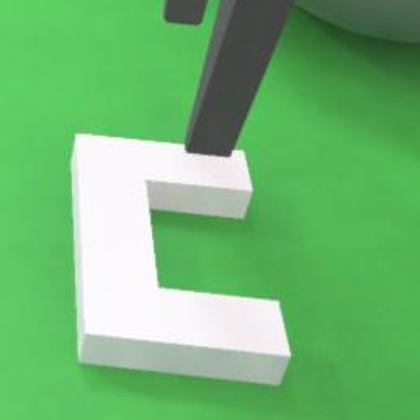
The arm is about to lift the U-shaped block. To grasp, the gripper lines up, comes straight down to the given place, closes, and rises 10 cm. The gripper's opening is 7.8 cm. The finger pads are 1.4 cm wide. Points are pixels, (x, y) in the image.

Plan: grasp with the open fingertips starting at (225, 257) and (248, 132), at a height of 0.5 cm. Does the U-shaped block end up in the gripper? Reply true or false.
true
